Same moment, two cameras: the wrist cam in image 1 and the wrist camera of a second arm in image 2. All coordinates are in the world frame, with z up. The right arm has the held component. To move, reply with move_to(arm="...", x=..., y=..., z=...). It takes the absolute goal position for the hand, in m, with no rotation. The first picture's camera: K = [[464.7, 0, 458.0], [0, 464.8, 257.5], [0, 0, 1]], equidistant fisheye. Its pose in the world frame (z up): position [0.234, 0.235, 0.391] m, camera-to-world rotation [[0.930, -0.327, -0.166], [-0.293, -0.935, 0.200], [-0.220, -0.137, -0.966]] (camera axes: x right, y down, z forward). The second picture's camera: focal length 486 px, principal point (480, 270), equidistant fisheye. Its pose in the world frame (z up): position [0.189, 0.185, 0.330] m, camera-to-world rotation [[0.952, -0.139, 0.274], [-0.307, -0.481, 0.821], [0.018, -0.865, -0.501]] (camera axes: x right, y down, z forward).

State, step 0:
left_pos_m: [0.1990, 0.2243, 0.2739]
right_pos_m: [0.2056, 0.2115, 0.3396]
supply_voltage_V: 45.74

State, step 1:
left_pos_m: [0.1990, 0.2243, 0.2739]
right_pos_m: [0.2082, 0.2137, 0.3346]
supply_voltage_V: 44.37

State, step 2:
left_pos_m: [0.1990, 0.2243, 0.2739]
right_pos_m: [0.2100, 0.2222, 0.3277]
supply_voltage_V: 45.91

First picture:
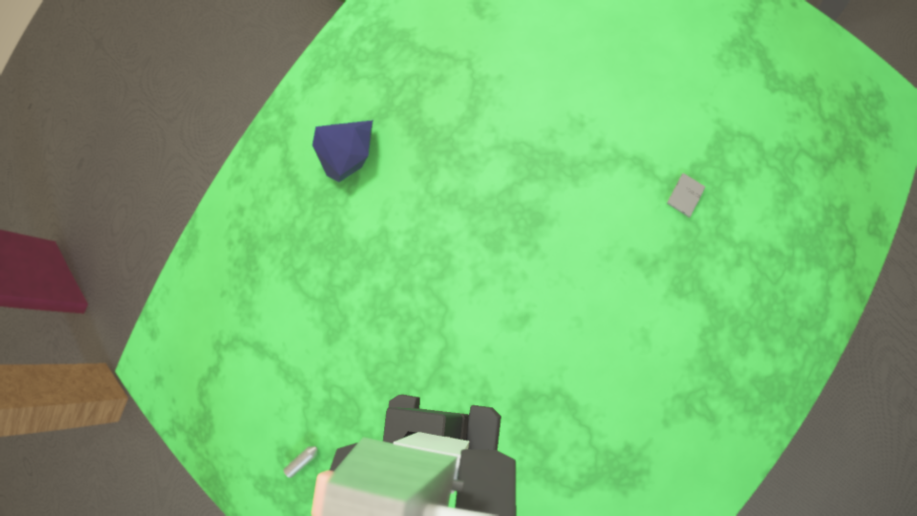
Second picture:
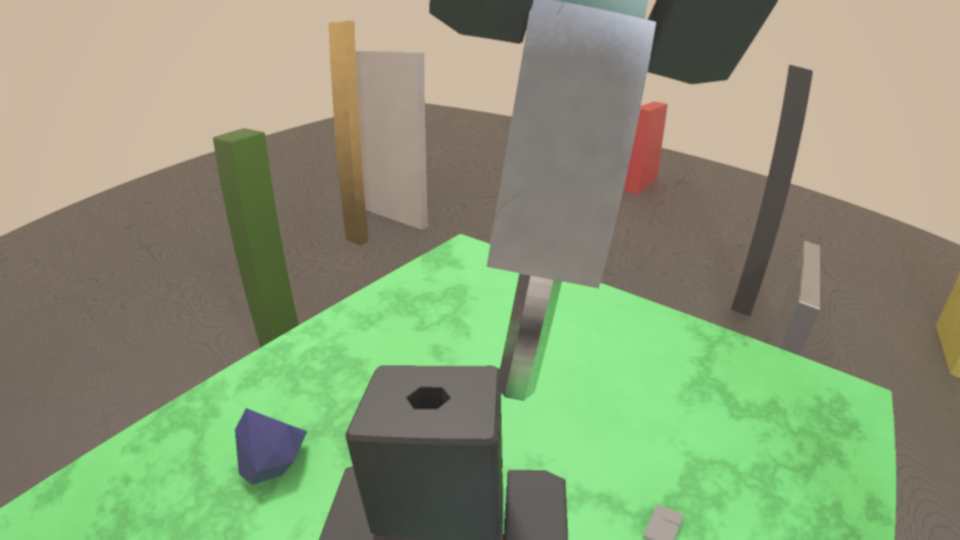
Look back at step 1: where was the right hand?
[0.2082, 0.2137, 0.3346]
